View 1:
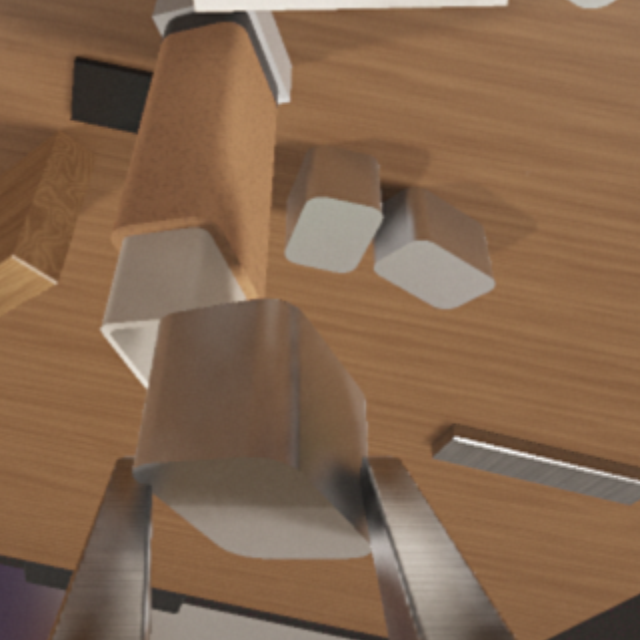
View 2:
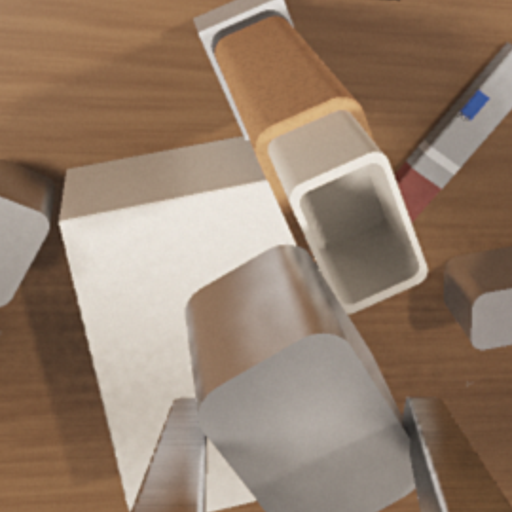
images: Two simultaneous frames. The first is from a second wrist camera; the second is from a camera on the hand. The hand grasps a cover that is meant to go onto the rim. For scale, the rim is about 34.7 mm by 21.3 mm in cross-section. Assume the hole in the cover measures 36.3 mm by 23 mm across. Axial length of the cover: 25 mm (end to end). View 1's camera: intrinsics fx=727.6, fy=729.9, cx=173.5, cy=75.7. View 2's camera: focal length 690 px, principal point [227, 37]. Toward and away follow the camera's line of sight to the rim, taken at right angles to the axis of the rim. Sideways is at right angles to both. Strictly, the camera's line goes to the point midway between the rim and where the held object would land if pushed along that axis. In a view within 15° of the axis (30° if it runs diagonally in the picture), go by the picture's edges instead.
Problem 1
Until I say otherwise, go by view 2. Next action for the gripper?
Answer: Twist the cover 7° clockwise, as seen from its back end. Shift the cover 23.4 mm right and 10.2 mm towards the camera. Then slide it straight on.
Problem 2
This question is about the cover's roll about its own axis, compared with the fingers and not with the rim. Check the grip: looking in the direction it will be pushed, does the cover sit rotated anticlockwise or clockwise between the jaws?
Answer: It sits rotated anticlockwise between the jaws.
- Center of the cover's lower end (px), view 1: [264, 363]
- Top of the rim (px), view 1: [175, 365]
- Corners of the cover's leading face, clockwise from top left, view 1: [145, 315], [289, 291], [374, 407], [245, 418]
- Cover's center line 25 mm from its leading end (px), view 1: [256, 510]
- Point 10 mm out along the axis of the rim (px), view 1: [167, 412]
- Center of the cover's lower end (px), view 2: [282, 339]
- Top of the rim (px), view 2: [361, 236]
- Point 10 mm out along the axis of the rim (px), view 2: [378, 265]
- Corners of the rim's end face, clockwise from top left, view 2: [285, 190], [383, 147], [430, 278], [341, 318]
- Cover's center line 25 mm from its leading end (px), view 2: [315, 442]
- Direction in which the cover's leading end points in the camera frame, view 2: [-0.15, -0.28, 0.95]
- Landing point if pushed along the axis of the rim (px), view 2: [275, 318]
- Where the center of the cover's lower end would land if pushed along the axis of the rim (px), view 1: [266, 332]
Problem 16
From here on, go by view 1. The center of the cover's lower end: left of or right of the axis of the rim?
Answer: Right
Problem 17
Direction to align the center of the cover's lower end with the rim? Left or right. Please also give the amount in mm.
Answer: Left, 17.5 mm
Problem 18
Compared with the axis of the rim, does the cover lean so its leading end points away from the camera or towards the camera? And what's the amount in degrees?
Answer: Towards, 1°
